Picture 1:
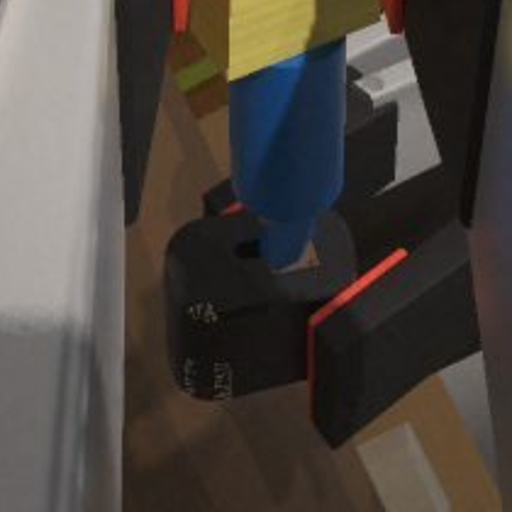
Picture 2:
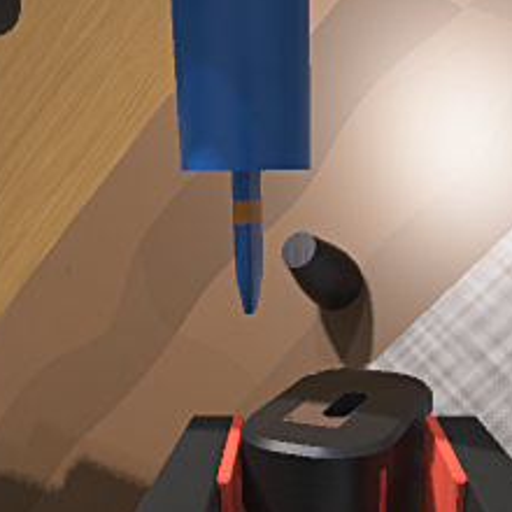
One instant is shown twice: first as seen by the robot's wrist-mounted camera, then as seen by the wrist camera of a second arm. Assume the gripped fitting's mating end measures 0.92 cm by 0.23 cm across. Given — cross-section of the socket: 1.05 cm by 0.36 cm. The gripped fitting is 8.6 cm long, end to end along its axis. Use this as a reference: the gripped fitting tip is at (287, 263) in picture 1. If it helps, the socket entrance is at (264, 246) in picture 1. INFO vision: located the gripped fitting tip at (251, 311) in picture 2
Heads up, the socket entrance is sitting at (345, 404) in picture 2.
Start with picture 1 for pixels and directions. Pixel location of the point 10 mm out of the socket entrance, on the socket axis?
(265, 201)
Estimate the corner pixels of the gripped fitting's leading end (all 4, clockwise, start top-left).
(273, 267), (296, 254), (300, 260), (276, 272)
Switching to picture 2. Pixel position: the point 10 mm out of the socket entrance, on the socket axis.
(346, 330)
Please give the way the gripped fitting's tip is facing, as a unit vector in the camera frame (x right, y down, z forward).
[0.01, 0.95, 0.31]
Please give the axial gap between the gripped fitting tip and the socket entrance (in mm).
12 mm
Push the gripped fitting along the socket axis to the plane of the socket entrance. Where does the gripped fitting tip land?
(254, 393)
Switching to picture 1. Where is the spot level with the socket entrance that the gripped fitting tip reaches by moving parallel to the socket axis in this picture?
(284, 318)
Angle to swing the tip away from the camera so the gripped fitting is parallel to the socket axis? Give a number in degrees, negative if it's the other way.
-1.5
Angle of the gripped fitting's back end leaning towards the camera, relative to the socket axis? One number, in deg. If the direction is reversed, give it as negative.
1.5
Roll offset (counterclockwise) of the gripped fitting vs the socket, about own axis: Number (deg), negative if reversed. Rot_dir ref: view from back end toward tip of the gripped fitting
15.3
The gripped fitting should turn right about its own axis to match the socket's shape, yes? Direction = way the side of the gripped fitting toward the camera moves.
No
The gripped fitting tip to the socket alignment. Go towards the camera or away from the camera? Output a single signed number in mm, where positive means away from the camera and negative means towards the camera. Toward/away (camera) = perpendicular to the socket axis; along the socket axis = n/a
13
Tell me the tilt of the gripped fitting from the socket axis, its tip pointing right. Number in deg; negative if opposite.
1.8
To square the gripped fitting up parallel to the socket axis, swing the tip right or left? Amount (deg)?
Left, 1.8°
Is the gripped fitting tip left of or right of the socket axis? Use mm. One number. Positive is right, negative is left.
4
